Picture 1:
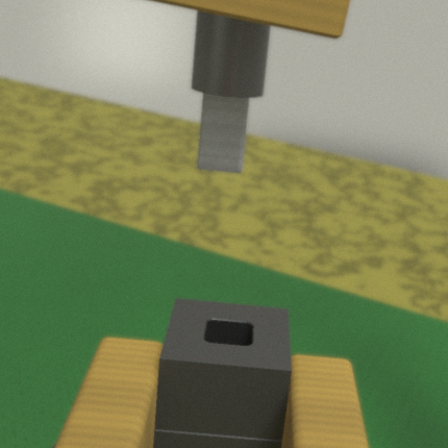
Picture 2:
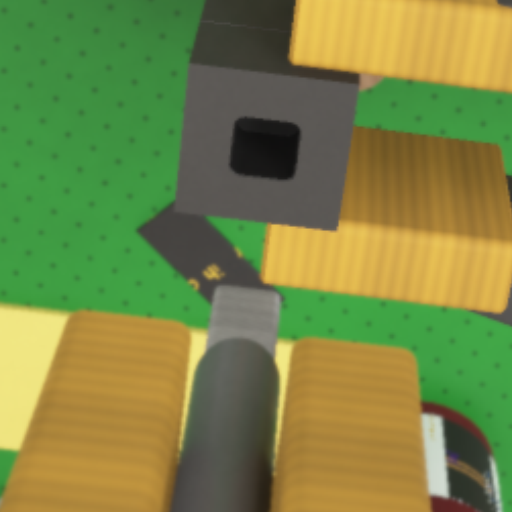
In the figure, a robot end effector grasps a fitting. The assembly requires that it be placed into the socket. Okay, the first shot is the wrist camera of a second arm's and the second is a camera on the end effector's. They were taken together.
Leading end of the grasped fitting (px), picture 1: (220, 165)
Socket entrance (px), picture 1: (229, 331)
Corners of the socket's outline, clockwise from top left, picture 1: (207, 318), (253, 322), (252, 346), (203, 341)
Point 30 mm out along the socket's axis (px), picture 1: (249, 137)
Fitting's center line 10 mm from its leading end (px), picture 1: (227, 94)
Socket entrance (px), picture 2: (264, 149)
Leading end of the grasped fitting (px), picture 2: (245, 314)
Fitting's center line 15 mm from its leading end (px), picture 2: (232, 419)
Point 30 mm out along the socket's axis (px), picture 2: (244, 309)
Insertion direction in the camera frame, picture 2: [0.03, -0.38, 0.92]
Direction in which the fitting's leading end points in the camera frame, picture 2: [0.03, -0.38, 0.92]
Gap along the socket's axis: 25.7 mm
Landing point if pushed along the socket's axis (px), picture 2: (262, 178)
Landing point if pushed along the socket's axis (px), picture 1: (205, 329)
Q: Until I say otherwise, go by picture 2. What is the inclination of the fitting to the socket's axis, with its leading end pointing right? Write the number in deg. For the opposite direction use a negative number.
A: 0
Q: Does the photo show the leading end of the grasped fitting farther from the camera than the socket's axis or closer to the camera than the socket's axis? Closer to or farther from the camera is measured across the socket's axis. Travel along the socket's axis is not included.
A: Farther
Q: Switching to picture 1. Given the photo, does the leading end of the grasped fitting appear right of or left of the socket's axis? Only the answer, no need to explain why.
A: Left
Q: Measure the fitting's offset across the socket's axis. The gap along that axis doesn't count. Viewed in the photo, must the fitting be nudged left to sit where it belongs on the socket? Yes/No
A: No
